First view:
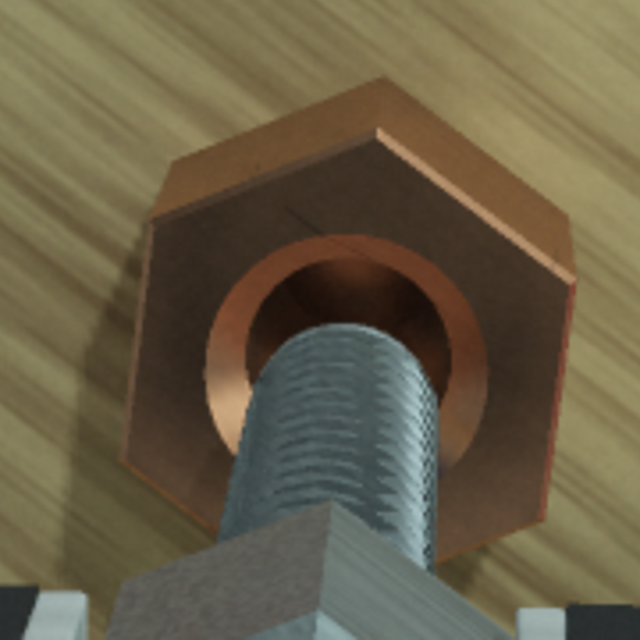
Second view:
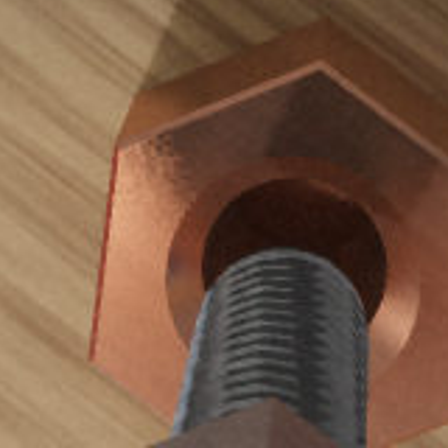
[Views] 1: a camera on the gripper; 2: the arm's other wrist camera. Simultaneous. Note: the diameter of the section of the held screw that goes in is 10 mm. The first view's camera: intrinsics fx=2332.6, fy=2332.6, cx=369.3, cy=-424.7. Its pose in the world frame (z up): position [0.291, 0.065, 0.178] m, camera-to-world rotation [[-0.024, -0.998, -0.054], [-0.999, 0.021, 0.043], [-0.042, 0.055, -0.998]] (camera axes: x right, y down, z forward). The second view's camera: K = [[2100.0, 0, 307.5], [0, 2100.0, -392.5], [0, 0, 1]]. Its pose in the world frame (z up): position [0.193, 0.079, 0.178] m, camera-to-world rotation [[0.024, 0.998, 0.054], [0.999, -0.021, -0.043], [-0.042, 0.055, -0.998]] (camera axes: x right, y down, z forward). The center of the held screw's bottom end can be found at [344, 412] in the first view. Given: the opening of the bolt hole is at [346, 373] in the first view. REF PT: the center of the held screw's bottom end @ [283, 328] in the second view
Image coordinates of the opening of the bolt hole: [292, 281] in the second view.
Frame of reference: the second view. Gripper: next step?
It's lined up and straight, so guide it straight in.
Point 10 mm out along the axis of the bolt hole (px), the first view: [335, 452]
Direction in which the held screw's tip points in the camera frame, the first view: [0.04, -0.06, 1.00]
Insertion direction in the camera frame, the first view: [0.04, -0.06, 1.00]
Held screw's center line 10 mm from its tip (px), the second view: [274, 403]
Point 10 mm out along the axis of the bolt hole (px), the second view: [284, 349]
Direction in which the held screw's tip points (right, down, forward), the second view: [0.04, -0.06, 1.00]
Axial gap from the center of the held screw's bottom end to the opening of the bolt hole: 6.1 mm
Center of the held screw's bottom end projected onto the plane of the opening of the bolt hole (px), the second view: [289, 288]
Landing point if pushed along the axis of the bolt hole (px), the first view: [350, 365]
